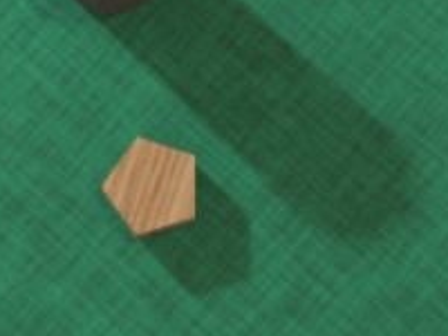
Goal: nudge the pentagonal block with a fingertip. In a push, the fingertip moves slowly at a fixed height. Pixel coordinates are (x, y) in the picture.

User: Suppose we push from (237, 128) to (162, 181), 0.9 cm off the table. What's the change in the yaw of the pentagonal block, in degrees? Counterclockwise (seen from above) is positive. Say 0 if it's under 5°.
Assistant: 0
